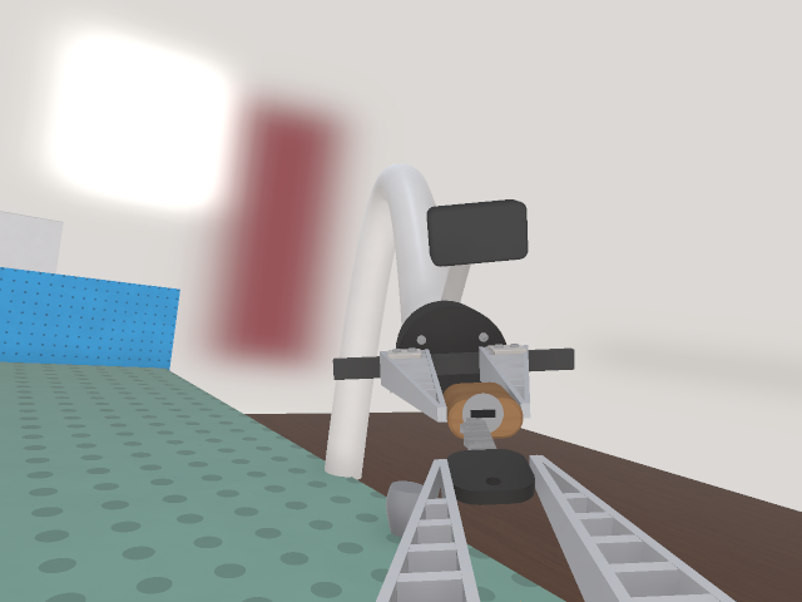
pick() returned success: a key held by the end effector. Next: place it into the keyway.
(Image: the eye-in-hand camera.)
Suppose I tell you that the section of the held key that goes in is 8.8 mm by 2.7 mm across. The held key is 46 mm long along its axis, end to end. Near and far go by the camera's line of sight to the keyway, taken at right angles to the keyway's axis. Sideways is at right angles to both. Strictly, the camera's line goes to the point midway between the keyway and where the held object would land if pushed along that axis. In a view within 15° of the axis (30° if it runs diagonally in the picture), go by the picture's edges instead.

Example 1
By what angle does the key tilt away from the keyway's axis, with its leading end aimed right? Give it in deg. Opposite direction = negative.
3
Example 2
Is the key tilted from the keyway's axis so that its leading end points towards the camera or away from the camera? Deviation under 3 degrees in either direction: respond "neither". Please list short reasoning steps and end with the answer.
Leading end at (470, 421)
30 mm back along its center line: (485, 466)
If it were straight, that would be at (486, 453)
The difference has a component of 11.1 px away from the camera
At about 3.57 px/mm, that's 11.1 / 3.57 = 3.1 mm
Its rear end leans asin(3.1 / 30) = 6° that way, so its leading end points towards the camera
=> Towards
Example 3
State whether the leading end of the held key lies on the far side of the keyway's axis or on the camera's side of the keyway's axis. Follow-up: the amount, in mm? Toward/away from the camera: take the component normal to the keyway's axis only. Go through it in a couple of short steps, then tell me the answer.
Leading end at (470, 421), keyway at (482, 413)
Gap along the axis ≈ 13.8 mm
Pushed straight in, it lands at (464, 410)
Its miss has a component of 11.9 px towards the camera
Scale that way ≈ 2.77 px/mm
Offset = 11.9 / 2.77 = 4.3 mm
=> Camera's side, 4.3 mm
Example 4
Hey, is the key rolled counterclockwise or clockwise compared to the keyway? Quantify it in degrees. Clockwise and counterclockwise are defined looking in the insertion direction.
0 degrees
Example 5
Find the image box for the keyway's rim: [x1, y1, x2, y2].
[470, 409, 495, 418]
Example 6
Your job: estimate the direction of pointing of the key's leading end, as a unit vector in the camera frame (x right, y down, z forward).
[-0.01, -0.18, 0.98]
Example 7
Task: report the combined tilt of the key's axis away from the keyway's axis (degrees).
7 degrees
